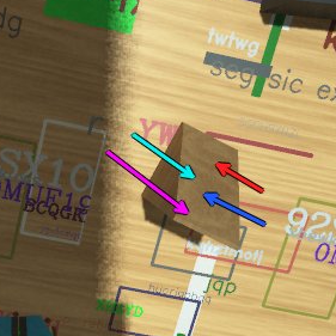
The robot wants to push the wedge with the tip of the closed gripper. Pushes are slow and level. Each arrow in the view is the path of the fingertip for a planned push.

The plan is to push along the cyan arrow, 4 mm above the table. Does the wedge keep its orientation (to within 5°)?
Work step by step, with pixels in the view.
The push goes from (133, 135) to (192, 176).
In the view, it goes mostly right.
The center of mass is at (194, 189). Projected to the push's height, it's at (184, 184).
The push's line passes above the center of mass.
Pushing right, above the center of mass, turns it clockwise.
Answer: No.
